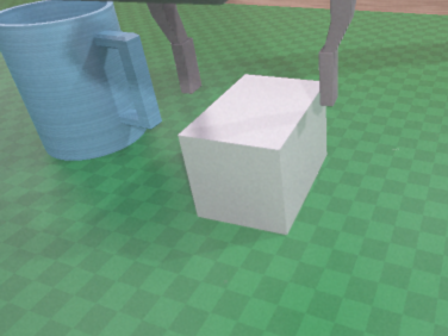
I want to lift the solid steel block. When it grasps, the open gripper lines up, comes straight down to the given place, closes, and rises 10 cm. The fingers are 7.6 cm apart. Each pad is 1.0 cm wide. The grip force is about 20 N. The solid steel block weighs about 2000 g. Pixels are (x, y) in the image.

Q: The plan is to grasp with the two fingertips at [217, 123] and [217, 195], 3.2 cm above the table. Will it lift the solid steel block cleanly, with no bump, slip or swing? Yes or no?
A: No
